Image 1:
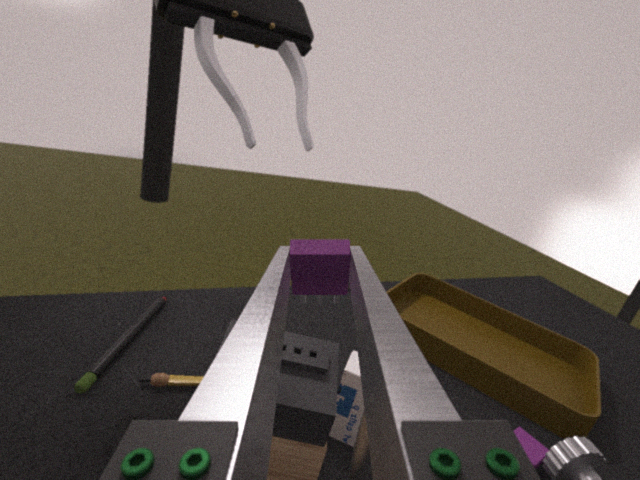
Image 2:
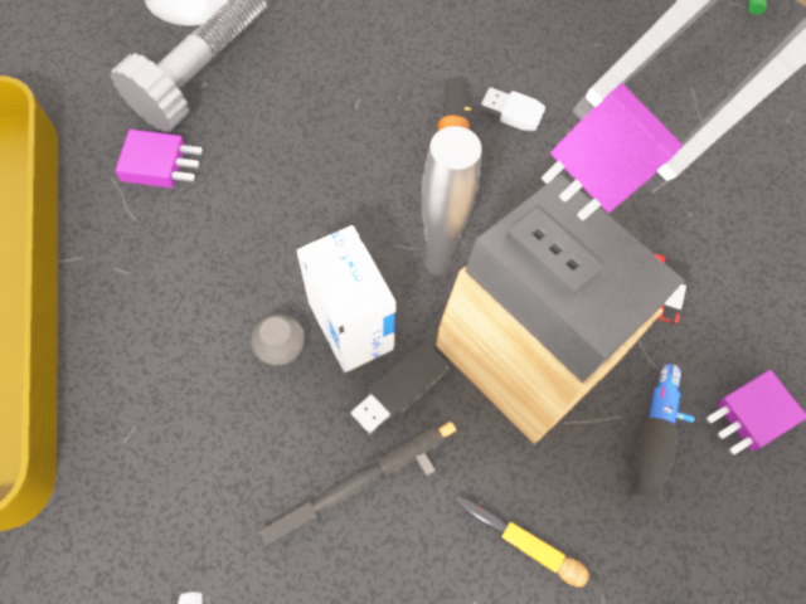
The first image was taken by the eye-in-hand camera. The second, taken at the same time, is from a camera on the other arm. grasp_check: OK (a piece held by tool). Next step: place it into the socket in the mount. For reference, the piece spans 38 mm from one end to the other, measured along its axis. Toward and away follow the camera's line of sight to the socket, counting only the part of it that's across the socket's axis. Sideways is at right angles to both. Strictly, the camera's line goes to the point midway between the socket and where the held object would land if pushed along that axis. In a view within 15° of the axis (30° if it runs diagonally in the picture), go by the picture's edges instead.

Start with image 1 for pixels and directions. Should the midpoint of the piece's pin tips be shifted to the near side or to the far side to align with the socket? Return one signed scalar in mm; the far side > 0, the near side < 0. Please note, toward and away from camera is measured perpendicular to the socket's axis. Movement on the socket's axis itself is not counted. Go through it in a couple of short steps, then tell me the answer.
Image 1: tip at (320, 301), socket at (298, 350)
Image 2: tip at (563, 197), socket at (555, 248)
Let g be the gap along the axis, d the offset away from image 1's camera, and s the offset to the right in image 1
s ≈ 3.9 mm
In image 1 it looks 24.6 mm out along the axis: 0.72 g + 0.69 d - 0.01 s = 24.6
In image 2 it looks 15.2 mm out along the axis: 0.6 g - 0.74 d + 0.3 s = 15.2
Solving: g = 29.5 mm, d = 4.9 mm
Final answer: -4.9

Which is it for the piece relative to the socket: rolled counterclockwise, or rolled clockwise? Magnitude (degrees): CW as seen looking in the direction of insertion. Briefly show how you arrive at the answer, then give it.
Across its tip, its midline runs from (300, 301) to (339, 301)
Matched to the socket, that would run from (301, 299) to (339, 303)
So it's rolled about 6° counterclockwise
Final answer: 6° counterclockwise

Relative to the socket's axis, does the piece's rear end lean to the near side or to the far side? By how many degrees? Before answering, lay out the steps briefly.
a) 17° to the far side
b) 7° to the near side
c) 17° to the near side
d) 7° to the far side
If it were straight, the piece would be seen about 54° from end-on
It's seen about 37° from end-on
Its rear end leans 54 - 37 = 17° to the near side, so its tip points to the far side
Final answer: c

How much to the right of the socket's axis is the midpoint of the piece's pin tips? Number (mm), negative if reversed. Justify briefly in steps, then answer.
Tip at (320, 301), socket at (298, 350)
Gap along the axis ≈ 29.5 mm
Pushed straight in, it lands at (307, 346)
Its miss has a component of 7.6 px right
Scale that way ≈ 1.96 px/mm
Offset = 7.6 / 1.96 = 3.9 mm
Final answer: 3.9

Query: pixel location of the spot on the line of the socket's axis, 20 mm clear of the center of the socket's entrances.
(306, 320)

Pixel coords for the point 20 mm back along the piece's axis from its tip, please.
(320, 274)

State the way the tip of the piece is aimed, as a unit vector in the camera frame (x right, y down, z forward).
[0.00, 0.72, 0.70]

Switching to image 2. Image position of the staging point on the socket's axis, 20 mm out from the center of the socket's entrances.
(573, 215)

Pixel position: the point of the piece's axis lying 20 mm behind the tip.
(605, 158)

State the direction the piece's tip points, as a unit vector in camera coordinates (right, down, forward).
[-0.45, 0.47, 0.76]

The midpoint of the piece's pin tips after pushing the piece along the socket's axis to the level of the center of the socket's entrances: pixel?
(538, 247)

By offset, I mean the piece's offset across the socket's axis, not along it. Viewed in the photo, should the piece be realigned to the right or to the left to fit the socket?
Right

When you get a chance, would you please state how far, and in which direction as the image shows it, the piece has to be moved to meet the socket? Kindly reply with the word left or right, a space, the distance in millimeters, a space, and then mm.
right 5.5 mm
